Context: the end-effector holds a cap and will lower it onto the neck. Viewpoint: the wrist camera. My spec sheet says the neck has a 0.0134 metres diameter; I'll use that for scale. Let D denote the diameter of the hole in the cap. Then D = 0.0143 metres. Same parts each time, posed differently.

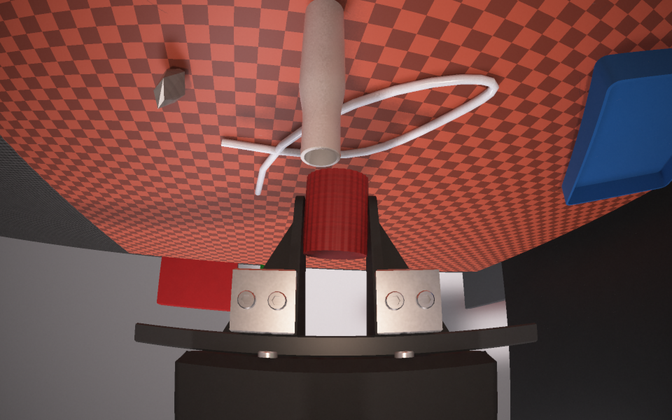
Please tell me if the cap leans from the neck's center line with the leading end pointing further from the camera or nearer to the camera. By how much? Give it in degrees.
nearer, 6°

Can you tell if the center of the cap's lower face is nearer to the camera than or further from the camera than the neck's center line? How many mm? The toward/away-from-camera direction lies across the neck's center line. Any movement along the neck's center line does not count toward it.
nearer, 1.0 mm

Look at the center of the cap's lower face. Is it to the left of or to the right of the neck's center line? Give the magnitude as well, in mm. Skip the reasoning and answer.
right, 5.7 mm
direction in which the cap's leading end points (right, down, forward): [0.04, -0.96, 0.26]

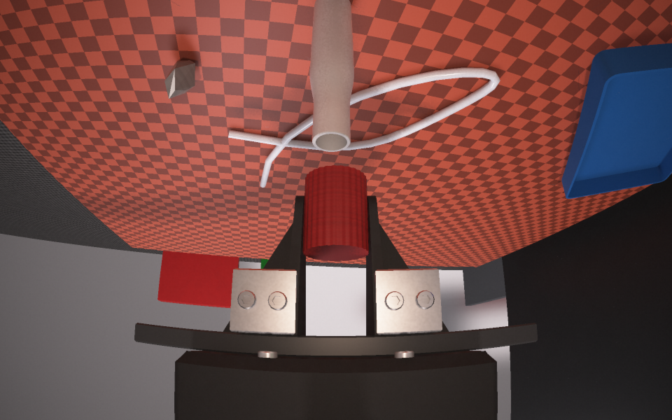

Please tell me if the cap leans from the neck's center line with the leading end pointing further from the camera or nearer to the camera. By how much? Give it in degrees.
0°

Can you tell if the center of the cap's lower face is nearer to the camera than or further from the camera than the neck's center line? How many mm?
nearer, 2.8 mm

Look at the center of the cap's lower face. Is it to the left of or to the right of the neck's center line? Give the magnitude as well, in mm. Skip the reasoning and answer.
right, 1.5 mm
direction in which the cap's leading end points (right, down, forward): [0.00, -0.93, 0.36]

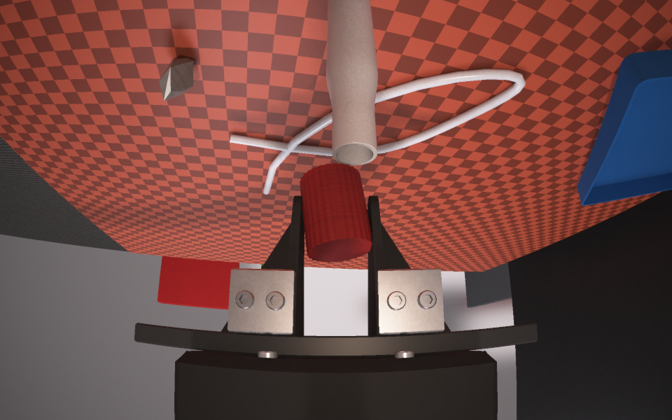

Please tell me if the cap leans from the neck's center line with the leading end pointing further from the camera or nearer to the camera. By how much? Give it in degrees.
further, 5°

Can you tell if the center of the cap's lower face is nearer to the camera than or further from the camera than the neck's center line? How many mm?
further, 12.1 mm

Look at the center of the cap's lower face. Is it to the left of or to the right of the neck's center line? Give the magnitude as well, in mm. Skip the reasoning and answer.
left, 7.6 mm
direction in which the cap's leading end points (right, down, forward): [-0.13, -0.89, 0.44]

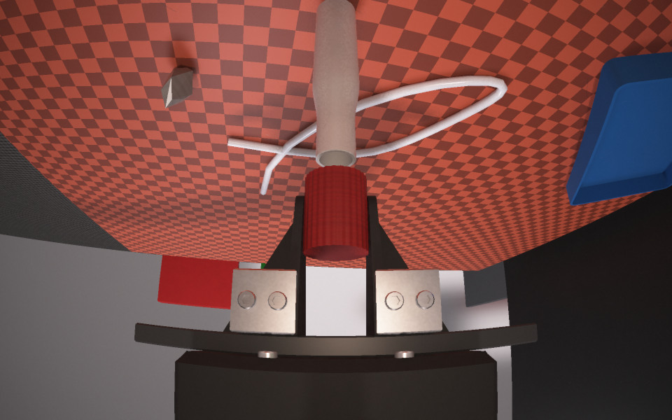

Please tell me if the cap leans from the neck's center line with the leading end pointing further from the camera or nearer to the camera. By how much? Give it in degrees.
0°

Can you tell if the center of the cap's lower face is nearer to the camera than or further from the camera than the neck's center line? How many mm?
0.0 mm

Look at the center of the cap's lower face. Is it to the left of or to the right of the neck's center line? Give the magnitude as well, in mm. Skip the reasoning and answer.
0.0 mm
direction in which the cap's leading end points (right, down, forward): [0.00, -0.93, 0.36]

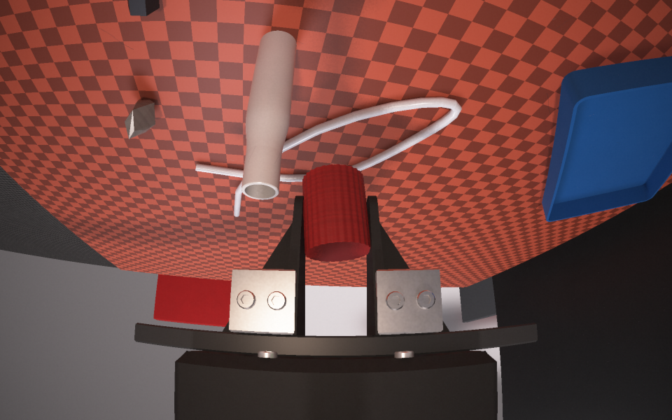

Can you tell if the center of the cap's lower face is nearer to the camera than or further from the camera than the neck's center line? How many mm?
nearer, 12.4 mm

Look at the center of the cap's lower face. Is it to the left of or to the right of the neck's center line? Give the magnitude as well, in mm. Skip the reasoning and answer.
right, 24.3 mm
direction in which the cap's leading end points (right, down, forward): [-0.07, -0.91, 0.40]
